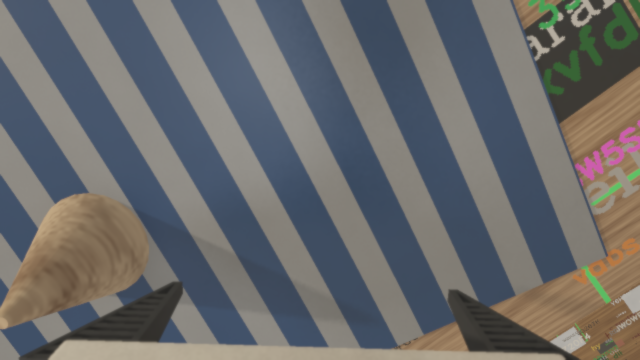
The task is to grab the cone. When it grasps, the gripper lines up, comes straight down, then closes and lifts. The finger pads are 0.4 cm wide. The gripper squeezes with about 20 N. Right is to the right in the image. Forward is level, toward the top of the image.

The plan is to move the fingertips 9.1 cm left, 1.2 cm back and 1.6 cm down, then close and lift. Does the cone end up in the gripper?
Yes.

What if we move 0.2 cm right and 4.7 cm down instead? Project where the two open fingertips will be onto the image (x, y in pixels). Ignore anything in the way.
(222, 231) and (423, 237)
